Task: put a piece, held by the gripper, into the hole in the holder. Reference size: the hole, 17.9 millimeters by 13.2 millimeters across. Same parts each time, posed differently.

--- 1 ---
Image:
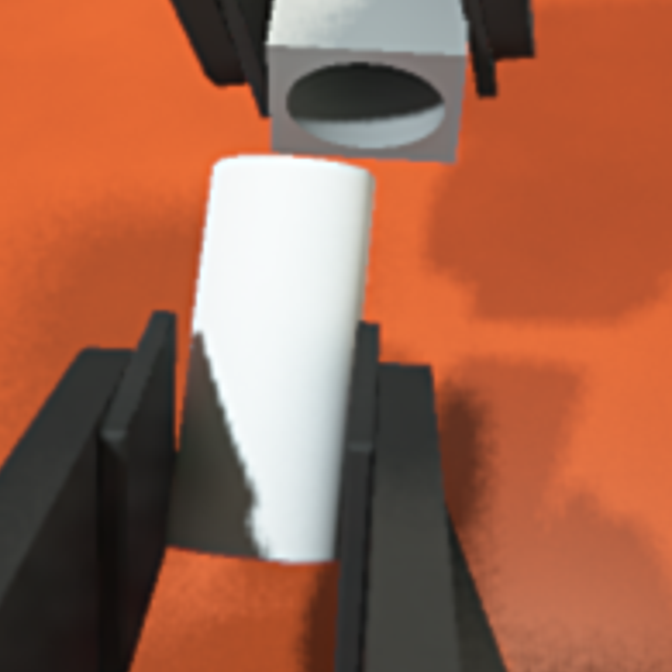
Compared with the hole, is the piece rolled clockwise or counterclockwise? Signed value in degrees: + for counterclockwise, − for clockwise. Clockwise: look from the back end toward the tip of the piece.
+12
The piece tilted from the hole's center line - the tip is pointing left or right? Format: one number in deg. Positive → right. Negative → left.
0
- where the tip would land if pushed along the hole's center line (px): (303, 102)

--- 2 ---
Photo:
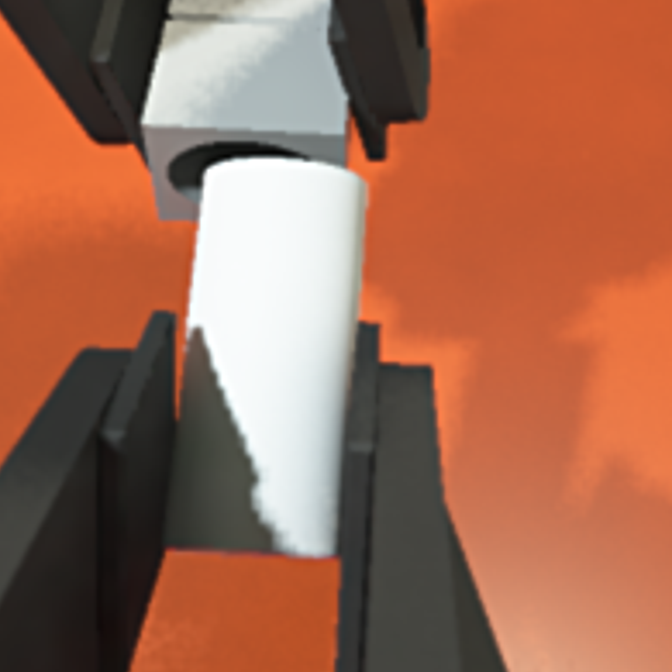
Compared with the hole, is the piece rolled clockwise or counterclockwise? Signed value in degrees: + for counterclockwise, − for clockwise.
0
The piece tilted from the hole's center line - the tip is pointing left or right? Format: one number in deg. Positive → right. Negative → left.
-2
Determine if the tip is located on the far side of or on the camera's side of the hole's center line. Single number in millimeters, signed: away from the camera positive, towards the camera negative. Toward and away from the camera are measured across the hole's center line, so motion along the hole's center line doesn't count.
-4.4
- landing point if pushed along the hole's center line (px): (289, 159)

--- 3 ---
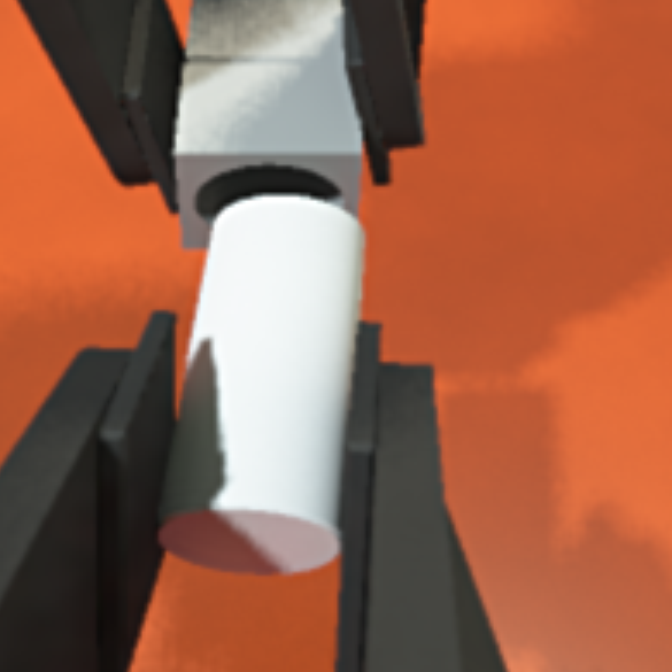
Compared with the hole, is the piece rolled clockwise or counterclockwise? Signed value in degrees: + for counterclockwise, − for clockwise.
+1
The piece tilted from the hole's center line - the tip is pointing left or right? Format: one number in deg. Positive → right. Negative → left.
+5
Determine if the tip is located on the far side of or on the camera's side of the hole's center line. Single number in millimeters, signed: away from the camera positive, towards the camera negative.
-2.1
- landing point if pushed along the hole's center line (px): (289, 191)

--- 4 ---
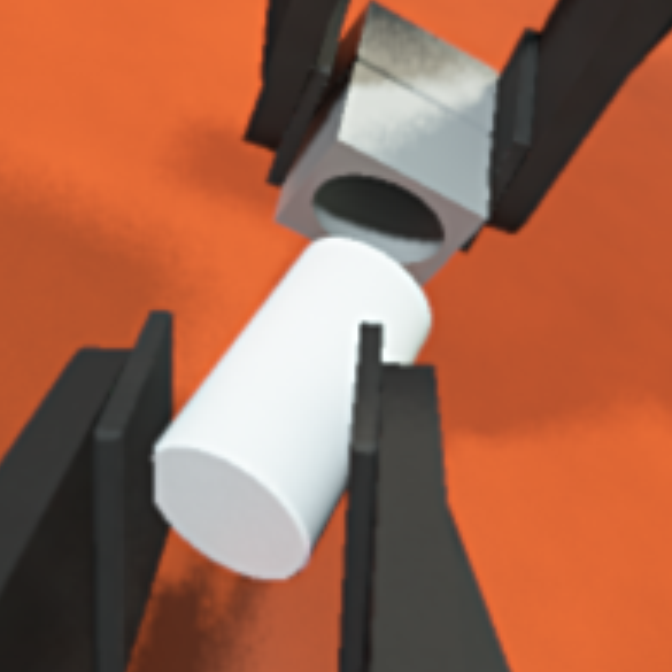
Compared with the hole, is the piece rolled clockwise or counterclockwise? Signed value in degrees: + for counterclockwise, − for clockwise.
+2
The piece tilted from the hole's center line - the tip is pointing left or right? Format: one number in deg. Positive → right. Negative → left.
+14
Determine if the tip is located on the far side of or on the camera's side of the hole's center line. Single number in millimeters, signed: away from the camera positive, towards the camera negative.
-0.1
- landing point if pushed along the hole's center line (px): (379, 219)

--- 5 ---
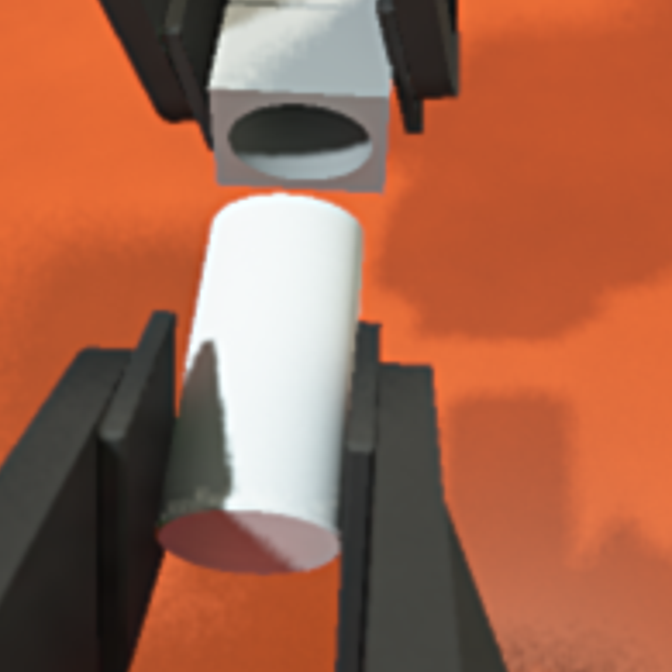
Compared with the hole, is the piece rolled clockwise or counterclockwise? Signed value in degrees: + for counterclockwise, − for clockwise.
0
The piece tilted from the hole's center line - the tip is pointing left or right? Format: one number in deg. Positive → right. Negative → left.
0
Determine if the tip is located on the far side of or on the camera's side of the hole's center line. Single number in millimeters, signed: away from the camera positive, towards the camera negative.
+0.2
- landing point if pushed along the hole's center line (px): (300, 144)

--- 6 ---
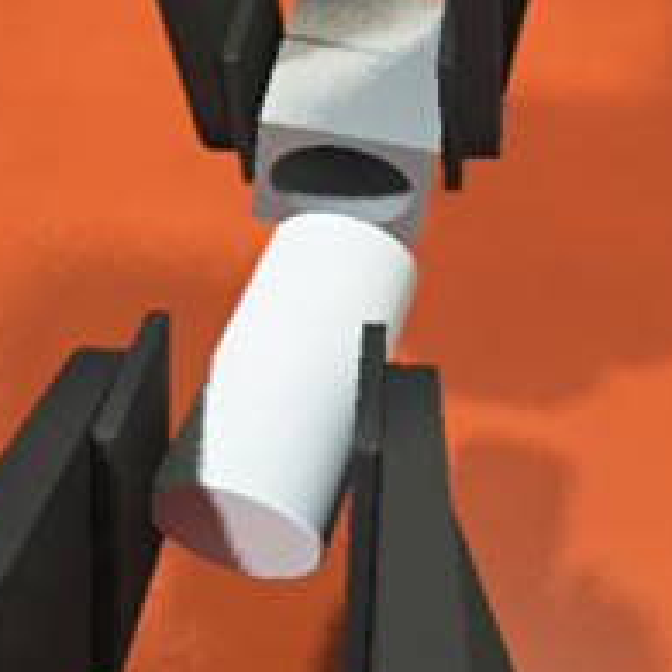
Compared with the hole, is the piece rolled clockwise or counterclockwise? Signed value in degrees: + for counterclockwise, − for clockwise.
+1
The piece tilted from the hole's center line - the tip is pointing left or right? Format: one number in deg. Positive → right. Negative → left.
+9
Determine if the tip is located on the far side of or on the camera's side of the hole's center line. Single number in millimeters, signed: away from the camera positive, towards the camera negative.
+0.1
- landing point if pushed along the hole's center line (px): (357, 189)

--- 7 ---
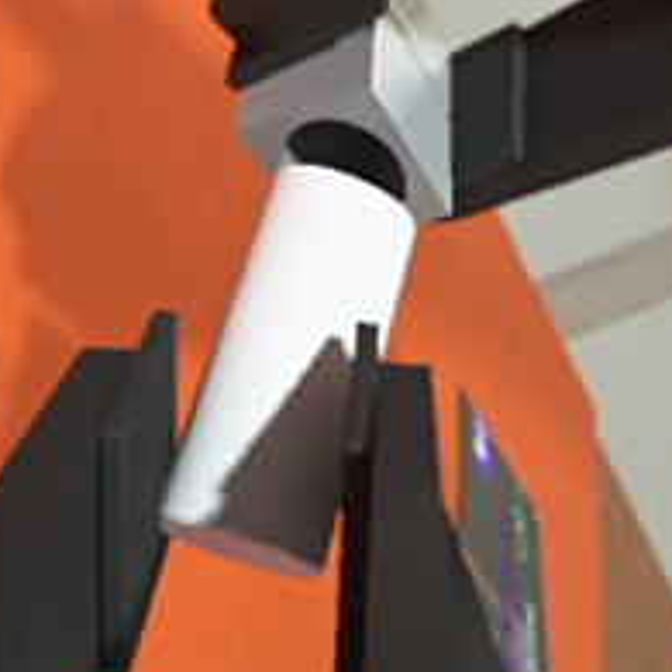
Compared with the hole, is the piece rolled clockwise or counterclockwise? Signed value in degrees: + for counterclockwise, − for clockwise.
+33
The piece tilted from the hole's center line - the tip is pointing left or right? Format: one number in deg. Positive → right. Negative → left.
+11
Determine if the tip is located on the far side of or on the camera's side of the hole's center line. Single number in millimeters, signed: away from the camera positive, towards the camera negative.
-0.1
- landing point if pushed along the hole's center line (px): (345, 173)

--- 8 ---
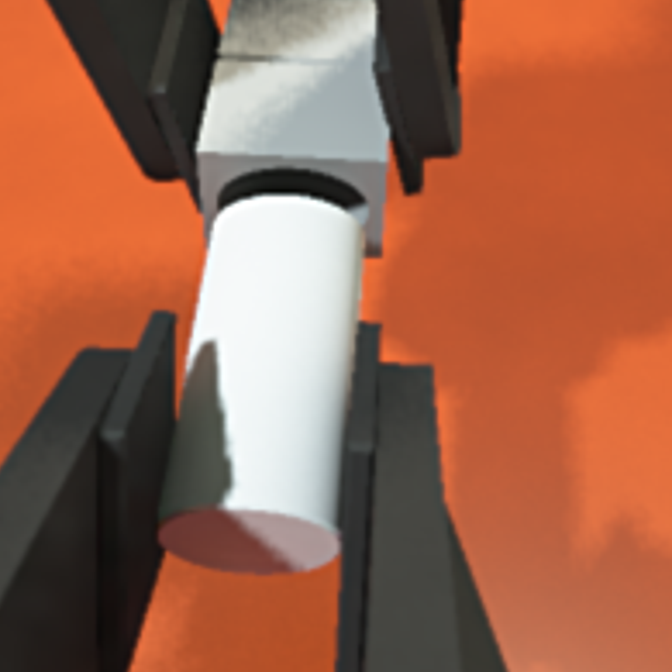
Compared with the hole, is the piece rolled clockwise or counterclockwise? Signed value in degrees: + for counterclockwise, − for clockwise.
0
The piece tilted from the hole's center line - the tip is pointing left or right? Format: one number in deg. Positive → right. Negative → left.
0
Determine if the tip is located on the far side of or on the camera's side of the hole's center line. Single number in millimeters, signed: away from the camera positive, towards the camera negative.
0.0
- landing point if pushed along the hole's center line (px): (292, 207)
